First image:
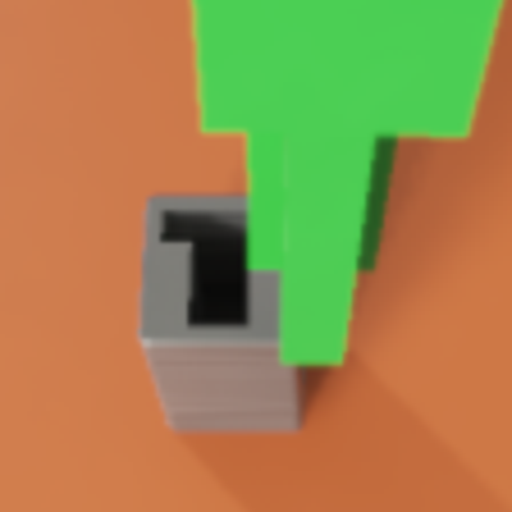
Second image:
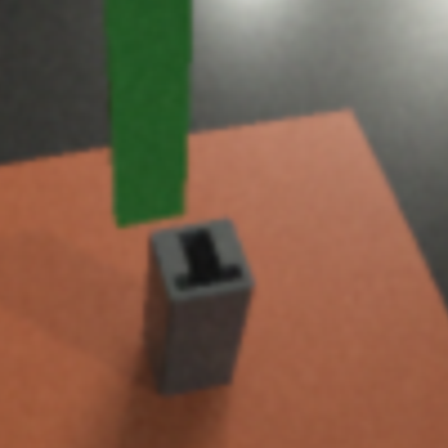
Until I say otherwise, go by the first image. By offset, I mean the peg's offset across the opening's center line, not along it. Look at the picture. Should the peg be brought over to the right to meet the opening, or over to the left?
left

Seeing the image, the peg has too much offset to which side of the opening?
The right

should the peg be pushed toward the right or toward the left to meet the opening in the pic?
toward the left

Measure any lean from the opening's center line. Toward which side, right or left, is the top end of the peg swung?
right

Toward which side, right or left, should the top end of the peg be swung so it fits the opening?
left

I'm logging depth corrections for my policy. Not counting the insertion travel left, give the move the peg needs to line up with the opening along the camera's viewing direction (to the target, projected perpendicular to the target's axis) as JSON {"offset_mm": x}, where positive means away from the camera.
{"offset_mm": 9}

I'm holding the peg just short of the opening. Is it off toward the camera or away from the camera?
It's off toward the camera.

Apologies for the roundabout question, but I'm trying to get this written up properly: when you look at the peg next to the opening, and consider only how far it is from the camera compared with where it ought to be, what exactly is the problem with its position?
It's too close to the camera
